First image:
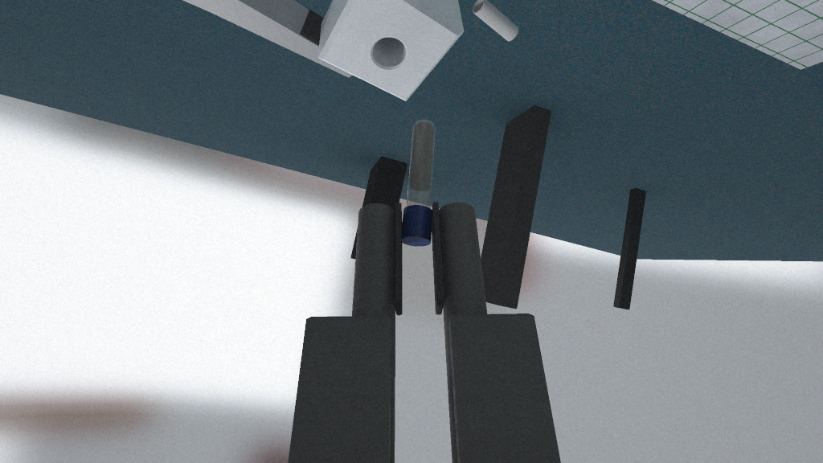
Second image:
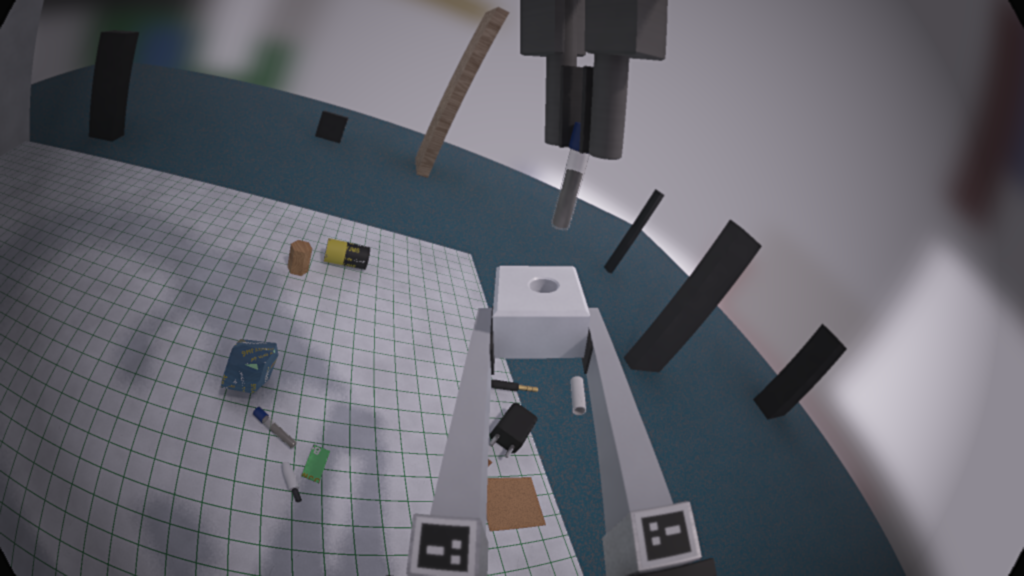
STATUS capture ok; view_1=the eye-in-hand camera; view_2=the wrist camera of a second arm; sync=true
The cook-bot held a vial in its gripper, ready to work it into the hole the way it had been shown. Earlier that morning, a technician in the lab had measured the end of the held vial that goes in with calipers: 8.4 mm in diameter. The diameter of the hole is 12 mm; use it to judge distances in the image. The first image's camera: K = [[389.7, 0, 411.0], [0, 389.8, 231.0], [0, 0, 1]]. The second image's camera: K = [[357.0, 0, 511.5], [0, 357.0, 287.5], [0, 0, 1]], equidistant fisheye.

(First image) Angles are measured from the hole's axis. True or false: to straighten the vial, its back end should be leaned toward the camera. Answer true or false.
true

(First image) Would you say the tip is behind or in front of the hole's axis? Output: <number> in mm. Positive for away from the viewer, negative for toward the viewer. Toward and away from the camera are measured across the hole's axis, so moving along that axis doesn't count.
18.1

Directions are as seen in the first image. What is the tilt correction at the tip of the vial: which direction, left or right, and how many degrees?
Left, 7.5°

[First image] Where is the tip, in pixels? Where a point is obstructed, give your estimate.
(424, 125)

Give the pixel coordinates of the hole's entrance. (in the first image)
(389, 53)

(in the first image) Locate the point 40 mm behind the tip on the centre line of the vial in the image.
(417, 224)

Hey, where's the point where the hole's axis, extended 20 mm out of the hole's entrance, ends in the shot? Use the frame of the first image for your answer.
(390, 92)

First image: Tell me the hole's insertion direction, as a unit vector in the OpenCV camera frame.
[-0.05, -0.87, 0.49]

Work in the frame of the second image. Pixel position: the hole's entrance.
(543, 284)

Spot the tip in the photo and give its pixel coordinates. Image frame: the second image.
(559, 226)

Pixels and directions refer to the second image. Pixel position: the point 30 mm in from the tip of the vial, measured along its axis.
(577, 162)

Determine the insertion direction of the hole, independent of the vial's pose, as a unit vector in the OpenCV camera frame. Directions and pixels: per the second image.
[0.00, 0.86, 0.52]

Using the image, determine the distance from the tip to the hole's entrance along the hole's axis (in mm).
18.0 mm

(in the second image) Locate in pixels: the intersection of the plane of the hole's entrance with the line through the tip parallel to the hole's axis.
(557, 263)

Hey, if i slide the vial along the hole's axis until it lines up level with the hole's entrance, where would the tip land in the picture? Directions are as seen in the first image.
(421, 92)

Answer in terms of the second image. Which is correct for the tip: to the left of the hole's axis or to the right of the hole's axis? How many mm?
right, 5.4 mm

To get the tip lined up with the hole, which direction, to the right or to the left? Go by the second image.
left

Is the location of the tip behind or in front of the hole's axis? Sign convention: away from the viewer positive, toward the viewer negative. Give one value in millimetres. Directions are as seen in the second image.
20.6

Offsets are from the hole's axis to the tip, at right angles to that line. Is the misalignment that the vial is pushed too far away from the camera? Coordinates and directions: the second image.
Yes
